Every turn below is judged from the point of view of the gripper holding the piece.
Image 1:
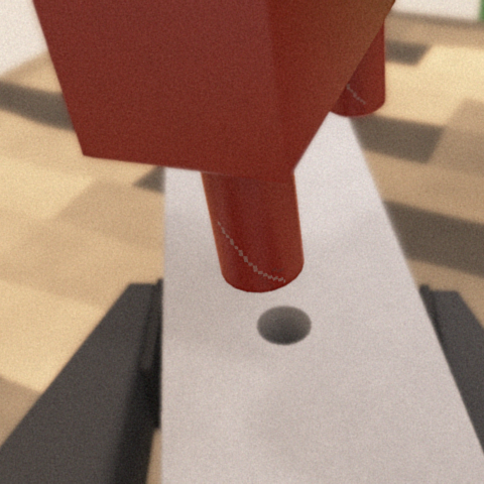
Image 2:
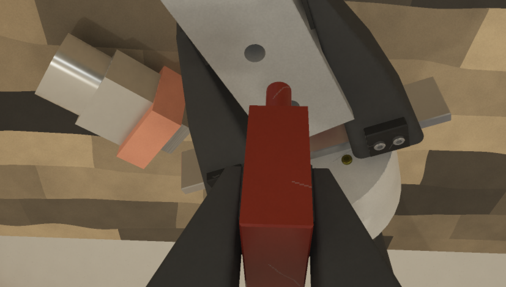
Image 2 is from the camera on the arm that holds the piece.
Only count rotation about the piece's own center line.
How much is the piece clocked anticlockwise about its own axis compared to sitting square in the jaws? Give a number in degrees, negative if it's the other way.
0
